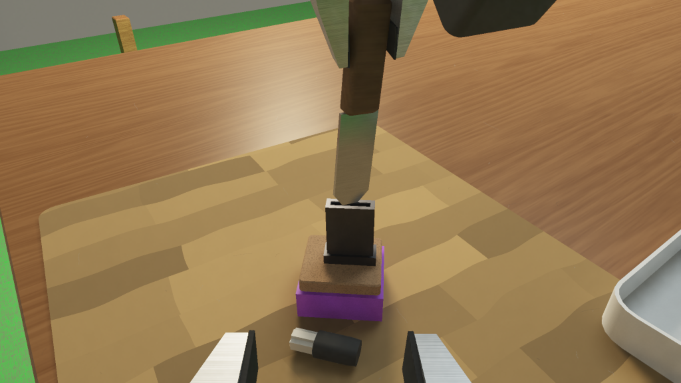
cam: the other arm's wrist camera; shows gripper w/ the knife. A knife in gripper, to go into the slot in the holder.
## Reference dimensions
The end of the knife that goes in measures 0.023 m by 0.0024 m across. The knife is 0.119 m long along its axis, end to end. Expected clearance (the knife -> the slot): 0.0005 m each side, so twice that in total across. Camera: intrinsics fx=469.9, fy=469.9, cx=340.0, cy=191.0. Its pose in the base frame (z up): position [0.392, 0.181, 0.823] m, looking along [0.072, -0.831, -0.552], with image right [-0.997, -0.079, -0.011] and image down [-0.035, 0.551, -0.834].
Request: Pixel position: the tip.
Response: (349, 203)
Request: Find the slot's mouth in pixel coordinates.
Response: (350, 203)
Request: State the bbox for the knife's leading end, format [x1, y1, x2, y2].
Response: [341, 200, 358, 205]
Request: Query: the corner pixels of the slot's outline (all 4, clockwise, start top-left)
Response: (331, 201), (369, 203), (369, 206), (330, 204)
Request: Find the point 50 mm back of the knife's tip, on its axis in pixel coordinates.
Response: (357, 128)
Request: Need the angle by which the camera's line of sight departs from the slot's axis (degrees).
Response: 55°
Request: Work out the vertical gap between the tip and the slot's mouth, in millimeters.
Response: 2.6 mm
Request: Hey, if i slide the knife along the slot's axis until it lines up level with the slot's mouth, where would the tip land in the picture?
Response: (349, 206)
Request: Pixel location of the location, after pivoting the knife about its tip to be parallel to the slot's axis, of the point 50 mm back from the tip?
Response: (349, 128)
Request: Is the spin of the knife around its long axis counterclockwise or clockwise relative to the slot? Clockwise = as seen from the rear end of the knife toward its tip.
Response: counterclockwise
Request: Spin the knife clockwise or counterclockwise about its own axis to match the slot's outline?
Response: clockwise
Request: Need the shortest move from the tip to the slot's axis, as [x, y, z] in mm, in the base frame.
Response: [-0.2, -2.8, 0.0]
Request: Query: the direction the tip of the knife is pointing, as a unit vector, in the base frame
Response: [0.08, 0.01, -1.00]
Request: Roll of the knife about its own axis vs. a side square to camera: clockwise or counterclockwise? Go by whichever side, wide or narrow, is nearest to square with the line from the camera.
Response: counterclockwise
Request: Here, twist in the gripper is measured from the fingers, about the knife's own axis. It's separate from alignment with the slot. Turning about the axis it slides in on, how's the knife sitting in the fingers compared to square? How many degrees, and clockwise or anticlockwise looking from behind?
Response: 9 degrees anticlockwise
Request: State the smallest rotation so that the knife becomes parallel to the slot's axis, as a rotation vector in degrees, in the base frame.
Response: [-1, 5, 0]
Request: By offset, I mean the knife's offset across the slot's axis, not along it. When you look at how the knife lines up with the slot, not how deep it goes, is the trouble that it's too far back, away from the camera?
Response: No
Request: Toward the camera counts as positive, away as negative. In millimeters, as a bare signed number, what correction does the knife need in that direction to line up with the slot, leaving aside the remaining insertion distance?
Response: -2.7
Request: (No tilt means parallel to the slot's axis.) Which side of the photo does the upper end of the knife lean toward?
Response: The right.
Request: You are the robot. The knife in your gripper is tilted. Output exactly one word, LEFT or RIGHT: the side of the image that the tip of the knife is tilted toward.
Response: LEFT
